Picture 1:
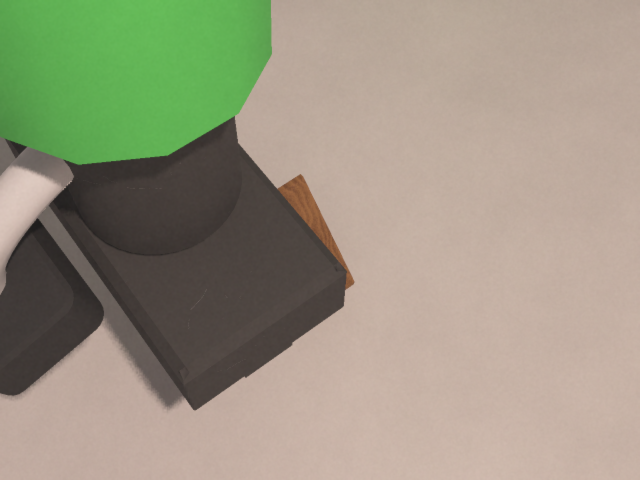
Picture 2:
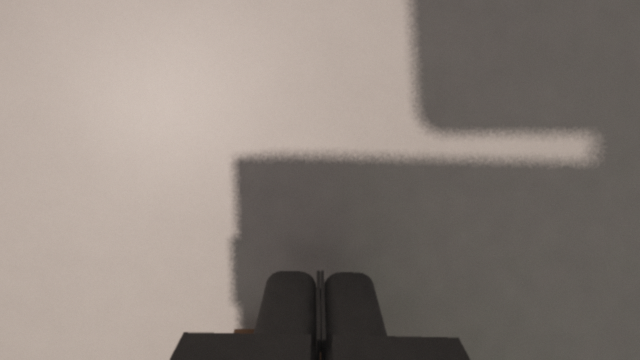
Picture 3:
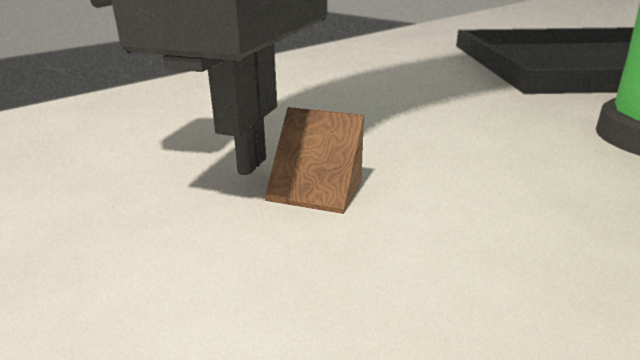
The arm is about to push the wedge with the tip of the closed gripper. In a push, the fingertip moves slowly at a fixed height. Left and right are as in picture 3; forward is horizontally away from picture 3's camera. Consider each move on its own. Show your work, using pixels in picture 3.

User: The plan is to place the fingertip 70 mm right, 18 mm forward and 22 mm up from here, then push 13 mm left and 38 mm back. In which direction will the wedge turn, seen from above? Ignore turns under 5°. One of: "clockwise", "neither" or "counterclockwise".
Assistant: Center of mass: (317, 163)
Path: (367, 119) to (350, 144)
Looking along the push, its line passes 19 mm left of the center of mass.
Pushing on the left turns it clockwise.
Answer: clockwise

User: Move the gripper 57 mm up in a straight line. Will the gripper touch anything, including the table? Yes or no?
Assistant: Path of the gripper's tip: (252, 165) to (244, 70)
Height above the table: 8 mm to 65 mm
Nothing is in the way.
Answer: No

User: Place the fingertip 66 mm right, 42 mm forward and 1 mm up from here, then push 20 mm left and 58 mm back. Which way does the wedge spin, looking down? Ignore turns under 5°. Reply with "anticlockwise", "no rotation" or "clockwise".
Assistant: Center of mass: (317, 163)
Path: (358, 136) to (331, 175)
Looking along the push, its line passes 8 mm left of the center of mass.
Pushing on the left turns it clockwise.
Answer: clockwise

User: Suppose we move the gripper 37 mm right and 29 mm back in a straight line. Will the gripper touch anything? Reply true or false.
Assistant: Path of the gripper's tip: (252, 165) to (314, 188)
Height above the table: 8 mm to 8 mm
After 13 mm, a finger hits the wedge at (285, 117).
Answer: true

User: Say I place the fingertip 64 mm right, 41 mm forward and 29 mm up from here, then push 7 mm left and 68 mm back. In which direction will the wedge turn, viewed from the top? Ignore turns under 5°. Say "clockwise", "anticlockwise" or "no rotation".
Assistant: Center of mass: (317, 163)
Path: (355, 96) to (350, 136)
Looking along the push, its line passes 18 mm left of the center of mass.
Pushing on the left turns it clockwise.
Answer: clockwise

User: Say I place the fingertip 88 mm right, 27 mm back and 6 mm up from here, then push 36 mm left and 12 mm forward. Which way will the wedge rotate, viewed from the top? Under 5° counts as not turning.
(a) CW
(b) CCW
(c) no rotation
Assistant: Center of mass: (317, 163)
Path: (407, 176) to (340, 167)
Looking along the push, its line passes 1 mm right of the center of mass.
That leaves almost no lever to turn it.
Answer: c

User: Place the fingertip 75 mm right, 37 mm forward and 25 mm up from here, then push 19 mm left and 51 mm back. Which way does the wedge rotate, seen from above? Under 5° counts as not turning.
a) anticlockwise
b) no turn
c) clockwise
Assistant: Center of mass: (317, 163)
Path: (372, 104) to (347, 134)
Looking along the push, its line passes 16 mm left of the center of mass.
Pushing on the left turns it clockwise.
Answer: c
